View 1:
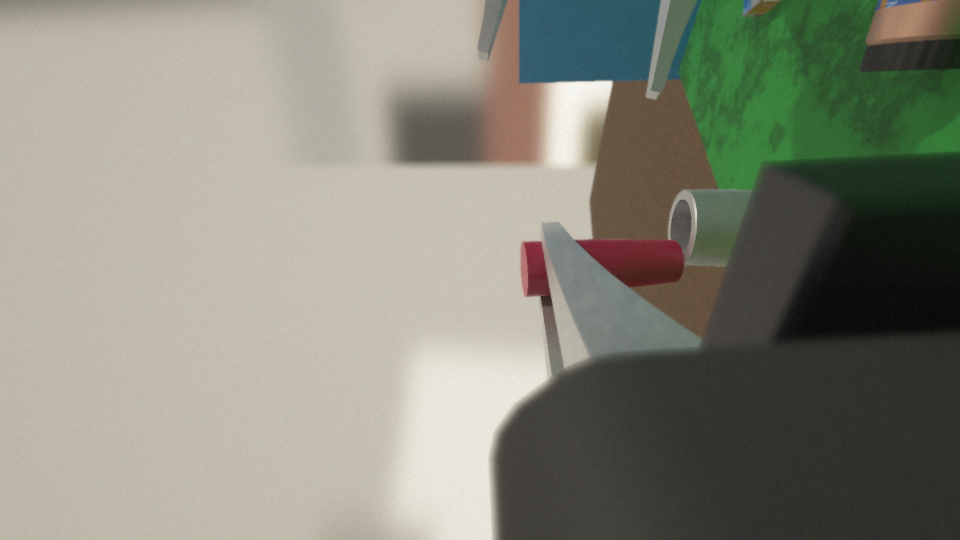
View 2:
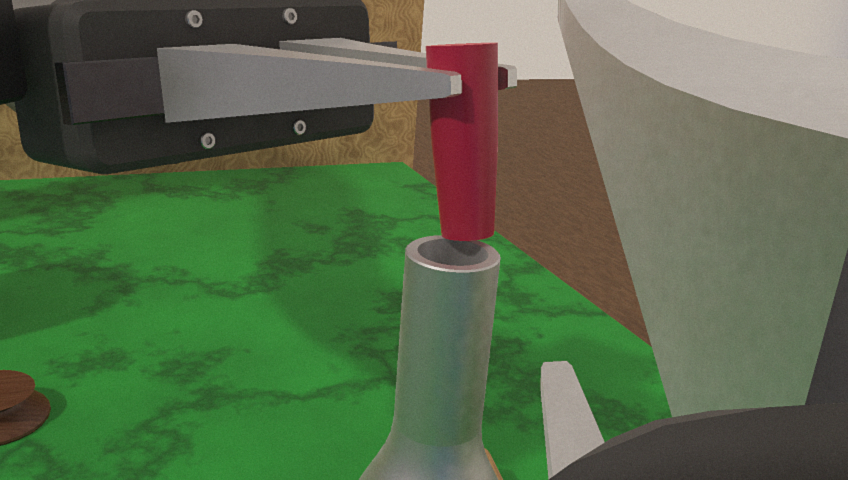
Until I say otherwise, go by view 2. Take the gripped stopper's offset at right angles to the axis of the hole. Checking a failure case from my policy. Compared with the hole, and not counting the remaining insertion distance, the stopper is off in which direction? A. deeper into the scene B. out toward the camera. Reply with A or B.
A

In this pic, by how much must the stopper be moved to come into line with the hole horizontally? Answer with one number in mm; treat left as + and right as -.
+3.1 mm

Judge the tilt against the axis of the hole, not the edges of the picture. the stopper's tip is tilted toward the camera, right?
yes

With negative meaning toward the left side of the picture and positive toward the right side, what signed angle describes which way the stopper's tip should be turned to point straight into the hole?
-7°

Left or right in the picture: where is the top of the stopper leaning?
Left
